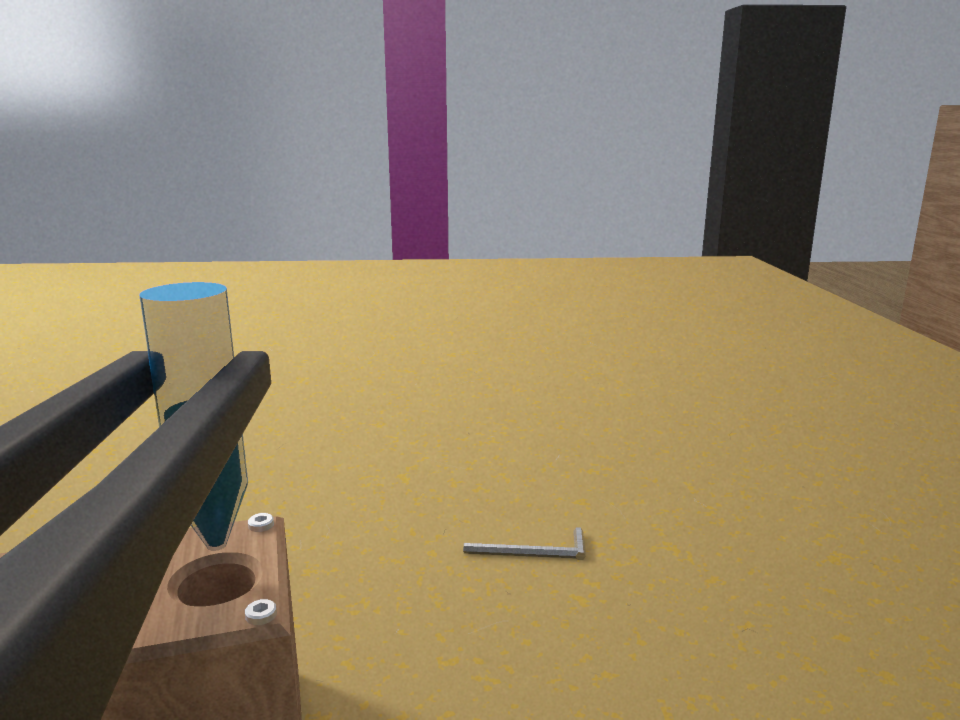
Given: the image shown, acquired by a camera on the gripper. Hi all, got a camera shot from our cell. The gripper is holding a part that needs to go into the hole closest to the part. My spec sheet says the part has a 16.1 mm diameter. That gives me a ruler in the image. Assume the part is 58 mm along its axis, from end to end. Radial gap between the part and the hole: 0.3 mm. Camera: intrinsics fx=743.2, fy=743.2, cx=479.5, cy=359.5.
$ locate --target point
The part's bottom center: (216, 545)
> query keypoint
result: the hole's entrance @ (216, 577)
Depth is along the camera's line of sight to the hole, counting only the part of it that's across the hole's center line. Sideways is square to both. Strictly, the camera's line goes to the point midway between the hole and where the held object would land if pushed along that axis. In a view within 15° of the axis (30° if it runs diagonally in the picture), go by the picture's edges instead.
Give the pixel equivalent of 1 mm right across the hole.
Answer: 4.8
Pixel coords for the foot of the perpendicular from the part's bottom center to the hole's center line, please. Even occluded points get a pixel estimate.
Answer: (212, 548)
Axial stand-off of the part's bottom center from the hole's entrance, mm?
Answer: 7.5 mm
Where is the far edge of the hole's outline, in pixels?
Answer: (213, 558)
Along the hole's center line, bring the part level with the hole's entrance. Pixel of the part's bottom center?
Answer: (220, 574)
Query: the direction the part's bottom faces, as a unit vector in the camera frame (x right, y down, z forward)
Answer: [0.00, 0.95, 0.32]
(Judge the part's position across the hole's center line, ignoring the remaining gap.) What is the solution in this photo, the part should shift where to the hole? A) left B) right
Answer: A
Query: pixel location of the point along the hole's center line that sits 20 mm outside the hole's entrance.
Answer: (205, 498)
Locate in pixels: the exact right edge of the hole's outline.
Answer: (254, 569)
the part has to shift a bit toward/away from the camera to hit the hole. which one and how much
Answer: toward, 0.8 mm
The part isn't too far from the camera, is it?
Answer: Yes, it is.
